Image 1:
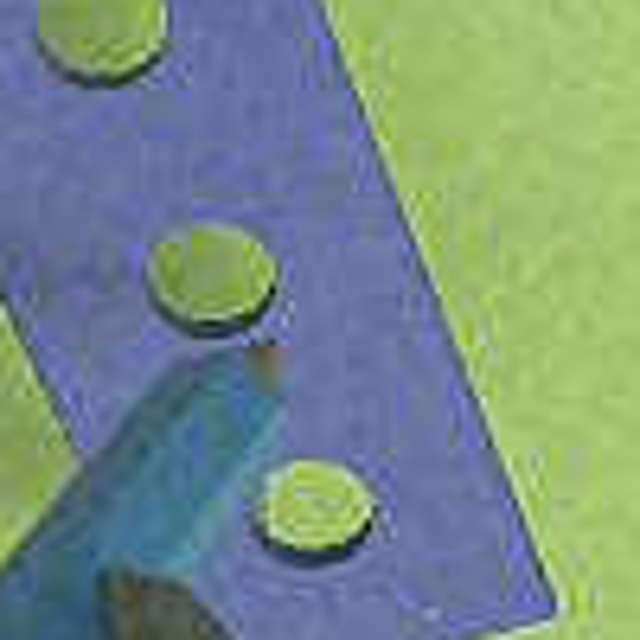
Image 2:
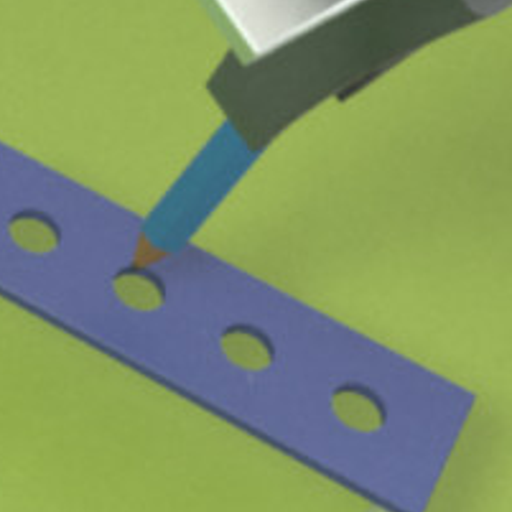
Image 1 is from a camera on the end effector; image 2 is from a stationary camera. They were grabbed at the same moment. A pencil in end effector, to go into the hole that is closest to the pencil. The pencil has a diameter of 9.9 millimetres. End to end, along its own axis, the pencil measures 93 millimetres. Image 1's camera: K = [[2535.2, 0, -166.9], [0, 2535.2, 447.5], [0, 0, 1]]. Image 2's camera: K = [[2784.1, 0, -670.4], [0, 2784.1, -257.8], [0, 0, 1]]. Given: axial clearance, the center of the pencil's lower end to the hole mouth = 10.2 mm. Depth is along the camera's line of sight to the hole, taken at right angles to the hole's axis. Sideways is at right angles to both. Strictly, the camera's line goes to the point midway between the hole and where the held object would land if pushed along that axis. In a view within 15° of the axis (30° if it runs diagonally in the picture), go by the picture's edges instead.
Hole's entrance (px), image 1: [209, 281]
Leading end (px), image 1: [271, 345]
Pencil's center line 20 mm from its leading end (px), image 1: [193, 447]
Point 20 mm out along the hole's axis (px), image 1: [198, 399]
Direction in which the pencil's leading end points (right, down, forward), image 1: [0.41, -0.38, 0.83]
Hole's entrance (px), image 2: [139, 287]
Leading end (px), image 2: [132, 270]
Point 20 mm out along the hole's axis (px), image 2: [164, 233]
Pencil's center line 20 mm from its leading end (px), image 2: [181, 210]
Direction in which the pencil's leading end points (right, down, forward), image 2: [-0.28, 0.70, 0.66]
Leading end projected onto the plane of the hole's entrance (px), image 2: [119, 298]
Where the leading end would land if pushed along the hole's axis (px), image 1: [273, 287]

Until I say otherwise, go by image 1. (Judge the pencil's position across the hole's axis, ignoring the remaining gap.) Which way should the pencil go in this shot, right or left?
It should go left.

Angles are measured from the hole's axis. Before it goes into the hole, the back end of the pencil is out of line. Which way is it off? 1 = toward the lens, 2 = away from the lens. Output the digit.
1

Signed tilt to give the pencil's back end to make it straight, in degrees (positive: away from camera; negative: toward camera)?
+4°

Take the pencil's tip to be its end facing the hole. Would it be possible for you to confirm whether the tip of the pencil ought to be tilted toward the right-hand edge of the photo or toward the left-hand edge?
It ought to be tilted toward the left-hand edge.

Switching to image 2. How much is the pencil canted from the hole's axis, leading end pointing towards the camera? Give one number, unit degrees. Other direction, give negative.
+11

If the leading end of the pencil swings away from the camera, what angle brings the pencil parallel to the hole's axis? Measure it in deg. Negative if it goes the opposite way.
+11
